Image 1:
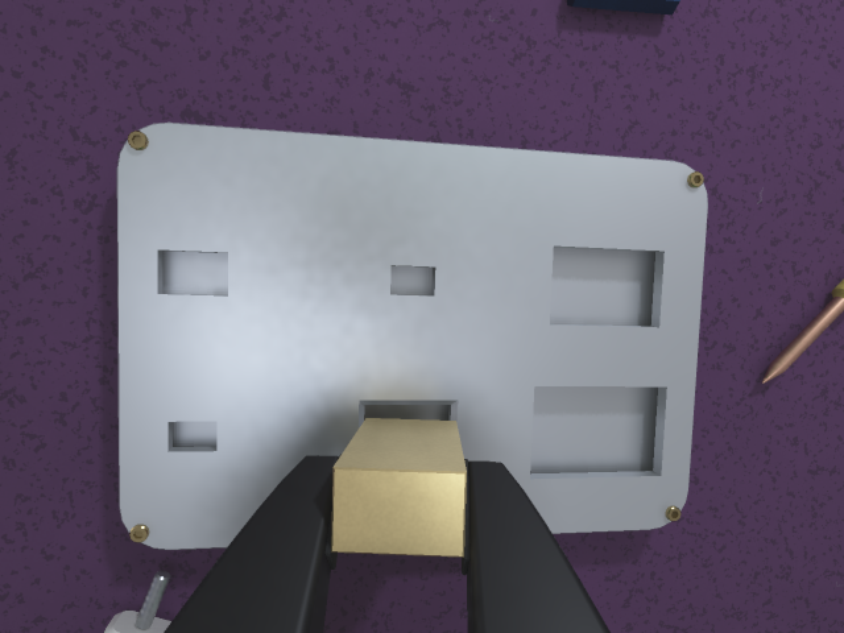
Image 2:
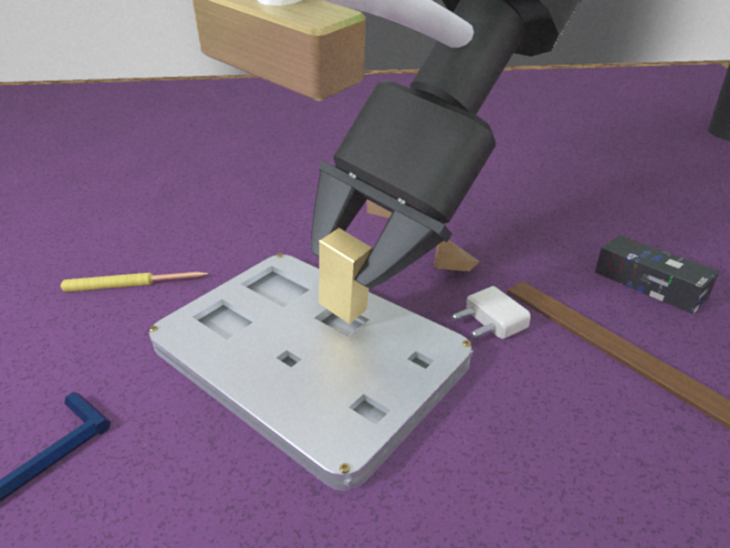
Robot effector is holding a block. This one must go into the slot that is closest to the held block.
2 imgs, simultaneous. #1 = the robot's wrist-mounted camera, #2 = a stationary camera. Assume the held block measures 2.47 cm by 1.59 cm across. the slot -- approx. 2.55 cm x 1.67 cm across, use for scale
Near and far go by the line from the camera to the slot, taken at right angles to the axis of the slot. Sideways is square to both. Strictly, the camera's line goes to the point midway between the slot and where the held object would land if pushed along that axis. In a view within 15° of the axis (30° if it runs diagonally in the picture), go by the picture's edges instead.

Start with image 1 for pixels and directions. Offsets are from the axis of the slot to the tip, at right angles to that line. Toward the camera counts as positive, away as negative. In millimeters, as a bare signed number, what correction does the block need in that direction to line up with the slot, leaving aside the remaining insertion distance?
1.1
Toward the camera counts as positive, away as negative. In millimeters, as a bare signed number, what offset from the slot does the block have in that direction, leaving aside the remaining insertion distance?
-1.1
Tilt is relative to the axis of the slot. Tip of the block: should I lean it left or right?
Left.
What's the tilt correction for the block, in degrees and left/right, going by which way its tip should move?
8° left
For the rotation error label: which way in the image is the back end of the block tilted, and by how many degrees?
Left, 8°
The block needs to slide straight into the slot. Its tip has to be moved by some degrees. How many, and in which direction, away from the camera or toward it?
7 degrees, toward the camera.
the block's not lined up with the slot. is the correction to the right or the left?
to the right
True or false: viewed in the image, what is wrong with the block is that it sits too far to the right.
False
